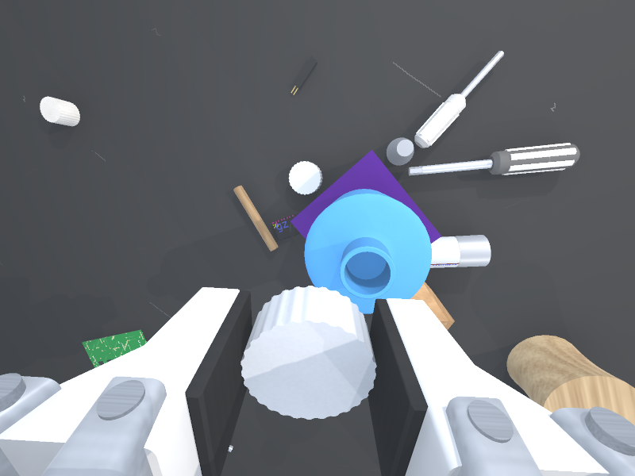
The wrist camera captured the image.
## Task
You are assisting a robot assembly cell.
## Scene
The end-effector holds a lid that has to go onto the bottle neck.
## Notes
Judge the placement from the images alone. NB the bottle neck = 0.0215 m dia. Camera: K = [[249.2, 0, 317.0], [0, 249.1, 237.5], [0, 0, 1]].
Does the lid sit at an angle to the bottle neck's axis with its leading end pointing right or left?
Left

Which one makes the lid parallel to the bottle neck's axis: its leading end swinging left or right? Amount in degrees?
Right, 8.7°

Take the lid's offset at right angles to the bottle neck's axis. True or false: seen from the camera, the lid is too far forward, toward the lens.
False

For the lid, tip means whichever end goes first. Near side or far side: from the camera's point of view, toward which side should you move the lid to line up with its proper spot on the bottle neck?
Near side

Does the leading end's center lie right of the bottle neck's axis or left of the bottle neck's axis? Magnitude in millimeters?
Left, 14.8 mm

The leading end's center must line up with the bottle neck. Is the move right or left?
Right

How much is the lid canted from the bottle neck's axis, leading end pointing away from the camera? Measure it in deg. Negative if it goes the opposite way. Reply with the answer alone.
-8.6

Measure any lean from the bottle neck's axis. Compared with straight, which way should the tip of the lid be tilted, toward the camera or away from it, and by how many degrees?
Away from the camera, 8.6°
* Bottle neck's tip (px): x=367, y=273
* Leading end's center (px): x=310, y=333
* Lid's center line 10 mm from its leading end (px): x=308, y=367
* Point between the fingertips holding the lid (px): x=310, y=332
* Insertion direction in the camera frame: [0.16, -0.22, 0.96]
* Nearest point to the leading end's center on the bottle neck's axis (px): x=372, y=327
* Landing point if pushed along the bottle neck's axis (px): x=328, y=279
